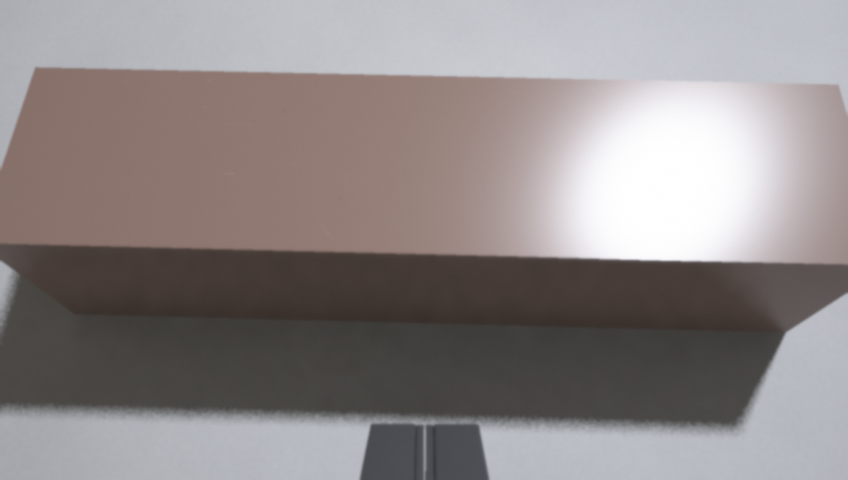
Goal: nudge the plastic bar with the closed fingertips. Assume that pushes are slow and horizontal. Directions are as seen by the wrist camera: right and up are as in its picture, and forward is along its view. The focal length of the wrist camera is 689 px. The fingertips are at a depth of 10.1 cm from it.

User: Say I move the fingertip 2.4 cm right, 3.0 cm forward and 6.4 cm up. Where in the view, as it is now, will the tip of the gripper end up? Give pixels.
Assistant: (549, 74)

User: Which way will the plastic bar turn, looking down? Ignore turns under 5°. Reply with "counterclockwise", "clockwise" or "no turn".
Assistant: counterclockwise
